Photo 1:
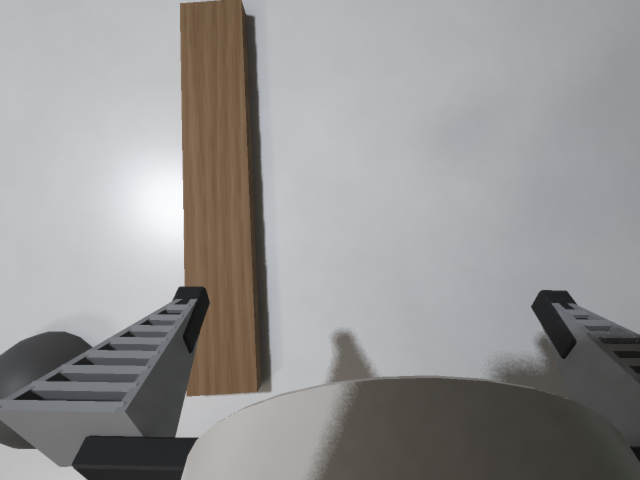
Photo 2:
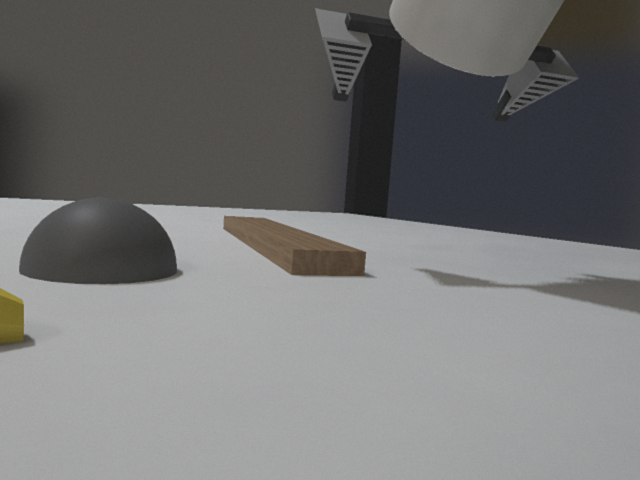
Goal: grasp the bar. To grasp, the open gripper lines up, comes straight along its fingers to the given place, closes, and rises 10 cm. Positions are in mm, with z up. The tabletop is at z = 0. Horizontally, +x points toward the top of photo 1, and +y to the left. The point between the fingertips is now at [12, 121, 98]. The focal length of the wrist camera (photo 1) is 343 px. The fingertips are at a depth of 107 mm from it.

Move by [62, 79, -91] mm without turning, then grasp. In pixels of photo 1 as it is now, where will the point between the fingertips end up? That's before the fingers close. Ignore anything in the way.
[217, 185]

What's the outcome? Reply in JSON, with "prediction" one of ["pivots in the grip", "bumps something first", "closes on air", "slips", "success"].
{"prediction": "success"}

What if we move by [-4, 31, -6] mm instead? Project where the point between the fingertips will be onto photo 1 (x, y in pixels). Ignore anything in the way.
[272, 307]

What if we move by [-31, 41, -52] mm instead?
[264, 359]
